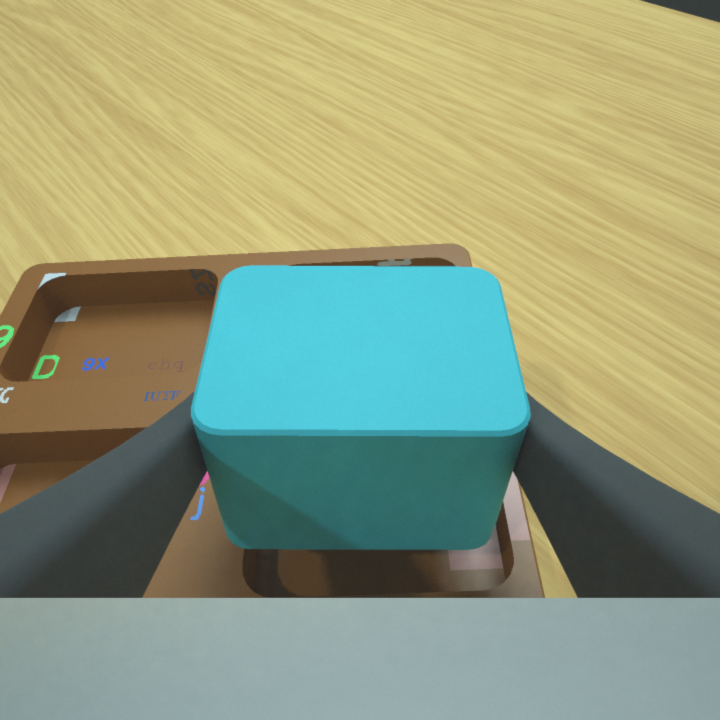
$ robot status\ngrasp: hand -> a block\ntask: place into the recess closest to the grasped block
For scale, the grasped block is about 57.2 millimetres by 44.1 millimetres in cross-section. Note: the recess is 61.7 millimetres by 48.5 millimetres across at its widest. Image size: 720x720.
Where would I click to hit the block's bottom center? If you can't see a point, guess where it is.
[359, 462]
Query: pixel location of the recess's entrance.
[374, 496]
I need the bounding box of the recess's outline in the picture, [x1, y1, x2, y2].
[238, 412, 520, 599]
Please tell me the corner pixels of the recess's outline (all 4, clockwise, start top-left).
[258, 422], [485, 412], [520, 588], [238, 599]
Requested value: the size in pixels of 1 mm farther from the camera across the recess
3.6
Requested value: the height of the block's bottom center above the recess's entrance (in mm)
12.5 mm
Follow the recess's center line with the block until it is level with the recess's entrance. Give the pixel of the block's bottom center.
[361, 490]
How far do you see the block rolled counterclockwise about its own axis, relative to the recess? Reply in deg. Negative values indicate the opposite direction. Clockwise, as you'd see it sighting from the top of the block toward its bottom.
-1.1
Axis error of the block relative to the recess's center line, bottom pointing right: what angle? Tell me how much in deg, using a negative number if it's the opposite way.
-3.1
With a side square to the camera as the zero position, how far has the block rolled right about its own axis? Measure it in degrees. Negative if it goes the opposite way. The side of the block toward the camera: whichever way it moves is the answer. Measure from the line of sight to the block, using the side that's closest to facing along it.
0.6
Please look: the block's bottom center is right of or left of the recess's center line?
Left
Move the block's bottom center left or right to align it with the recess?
Right
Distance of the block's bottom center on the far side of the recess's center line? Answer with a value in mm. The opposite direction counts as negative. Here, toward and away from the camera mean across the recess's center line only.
1.9
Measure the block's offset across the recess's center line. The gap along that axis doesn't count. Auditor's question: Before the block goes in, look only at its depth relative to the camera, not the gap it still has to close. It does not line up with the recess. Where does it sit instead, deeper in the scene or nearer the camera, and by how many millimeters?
Deeper in the scene, 1.9 mm
